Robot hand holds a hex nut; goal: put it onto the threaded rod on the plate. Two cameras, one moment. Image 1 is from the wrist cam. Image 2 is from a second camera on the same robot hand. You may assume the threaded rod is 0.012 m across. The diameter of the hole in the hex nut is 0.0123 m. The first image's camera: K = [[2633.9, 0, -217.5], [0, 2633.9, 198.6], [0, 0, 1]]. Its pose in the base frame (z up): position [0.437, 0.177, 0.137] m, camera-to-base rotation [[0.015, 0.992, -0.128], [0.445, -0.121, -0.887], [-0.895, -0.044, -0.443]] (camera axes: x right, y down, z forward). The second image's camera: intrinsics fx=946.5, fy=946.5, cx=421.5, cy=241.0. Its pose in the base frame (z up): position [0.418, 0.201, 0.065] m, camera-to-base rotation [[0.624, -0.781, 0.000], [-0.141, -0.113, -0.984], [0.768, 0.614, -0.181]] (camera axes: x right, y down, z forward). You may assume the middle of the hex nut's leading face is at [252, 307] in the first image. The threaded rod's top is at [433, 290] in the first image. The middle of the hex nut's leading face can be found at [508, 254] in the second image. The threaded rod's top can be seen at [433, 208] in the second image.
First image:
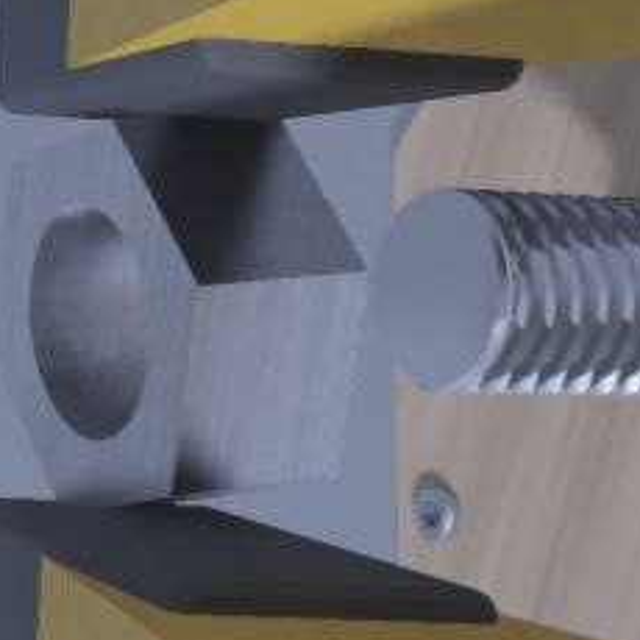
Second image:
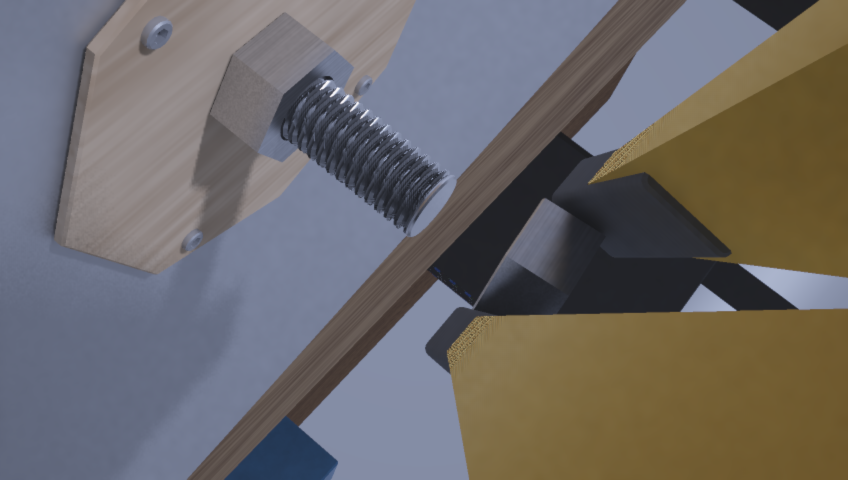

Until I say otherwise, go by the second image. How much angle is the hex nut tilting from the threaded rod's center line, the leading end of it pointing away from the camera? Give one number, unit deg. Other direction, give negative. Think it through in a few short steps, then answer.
If it were straight, the hex nut would be seen about 84° from end-on
It's seen about 88° from end-on
Its back end leans 88 - 84 = 4° away from the camera, so its leading end points towards the camera
So: -4

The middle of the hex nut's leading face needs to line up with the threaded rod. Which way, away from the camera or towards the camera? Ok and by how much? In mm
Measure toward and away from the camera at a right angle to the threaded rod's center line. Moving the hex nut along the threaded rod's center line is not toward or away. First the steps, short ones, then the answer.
The second image: leading end at [508, 254], threaded rod at [433, 208]
The first image: leading end at [252, 307], threaded rod at [433, 290]
Let g be the gap along the axis, d the offset away from the second image's camera, and s the offset downward in the second image
s ≈ -1.5 mm
In the second image it looks 12.8 mm out along the axis: 0.98 g + 0.19 d = 12.8
In the first image it looks 9.4 mm out along the axis: 0.76 g + 0.64 d + 0.1 s = 9.4
Solving: g = 13.2 mm, d = -0.8 mm
So: 0.8 mm away

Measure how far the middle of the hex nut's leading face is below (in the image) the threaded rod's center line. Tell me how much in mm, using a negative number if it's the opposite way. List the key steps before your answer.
Leading end at [508, 254], threaded rod at [433, 208]
Gap along the axis ≈ 13.3 mm
Pushed straight on, it lands at [438, 199]
Its miss has a component of 9.7 px up in the image
Scale that way ≈ 6.67 px/mm
Offset = 9.7 / 6.67 = 1.5 mm
So: -1.5
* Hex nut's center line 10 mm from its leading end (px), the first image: [90, 322]
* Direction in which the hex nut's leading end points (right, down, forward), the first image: [0.91, -0.06, 0.40]
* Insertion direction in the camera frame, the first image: [0.90, 0.04, 0.44]
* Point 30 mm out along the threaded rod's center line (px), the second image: [593, 334]
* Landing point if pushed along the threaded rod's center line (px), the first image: [446, 313]
